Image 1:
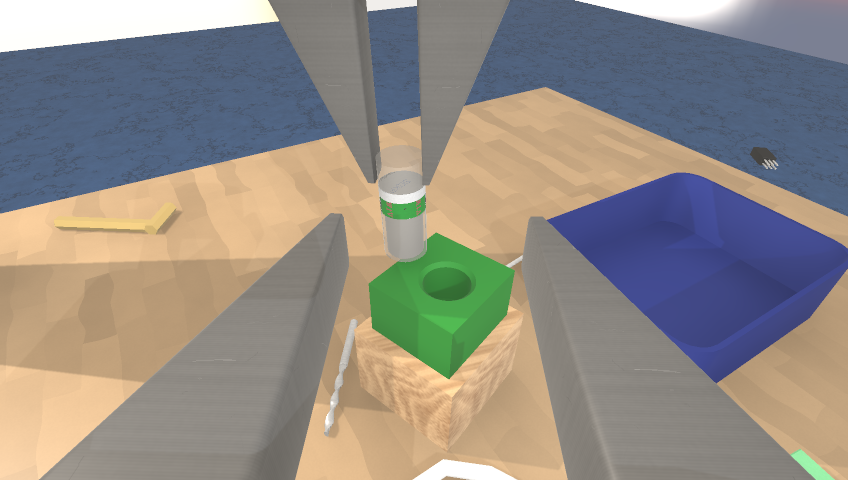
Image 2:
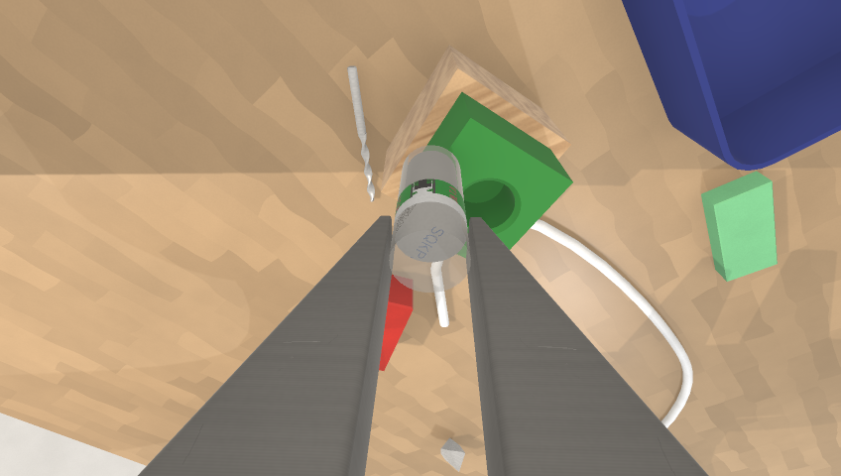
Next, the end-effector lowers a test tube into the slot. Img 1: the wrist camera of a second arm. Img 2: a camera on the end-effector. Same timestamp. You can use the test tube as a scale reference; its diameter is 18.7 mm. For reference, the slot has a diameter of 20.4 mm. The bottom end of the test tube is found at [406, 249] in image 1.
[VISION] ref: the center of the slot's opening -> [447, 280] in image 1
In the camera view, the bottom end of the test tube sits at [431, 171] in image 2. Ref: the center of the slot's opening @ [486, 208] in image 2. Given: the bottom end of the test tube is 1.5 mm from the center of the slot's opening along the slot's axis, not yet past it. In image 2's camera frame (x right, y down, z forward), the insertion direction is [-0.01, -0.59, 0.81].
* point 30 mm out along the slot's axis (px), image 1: [450, 221]
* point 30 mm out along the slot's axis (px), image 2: [502, 264]
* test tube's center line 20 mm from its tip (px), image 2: [430, 203]
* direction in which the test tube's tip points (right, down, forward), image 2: [0.03, -0.59, 0.80]
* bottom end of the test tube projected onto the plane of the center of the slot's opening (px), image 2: [431, 169]
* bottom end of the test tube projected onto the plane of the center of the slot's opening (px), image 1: [406, 252]

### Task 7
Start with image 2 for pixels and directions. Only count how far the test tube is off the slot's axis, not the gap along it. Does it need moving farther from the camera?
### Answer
Yes.

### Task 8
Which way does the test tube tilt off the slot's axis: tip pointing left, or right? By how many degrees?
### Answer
right, 2.3 deg

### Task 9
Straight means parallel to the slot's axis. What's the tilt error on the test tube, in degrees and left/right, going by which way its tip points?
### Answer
2.3° right

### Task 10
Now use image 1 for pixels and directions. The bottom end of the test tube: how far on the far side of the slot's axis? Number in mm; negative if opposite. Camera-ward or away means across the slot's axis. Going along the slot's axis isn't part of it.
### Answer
17.4

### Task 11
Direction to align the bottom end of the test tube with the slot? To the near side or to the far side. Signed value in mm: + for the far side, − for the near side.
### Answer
-17.4
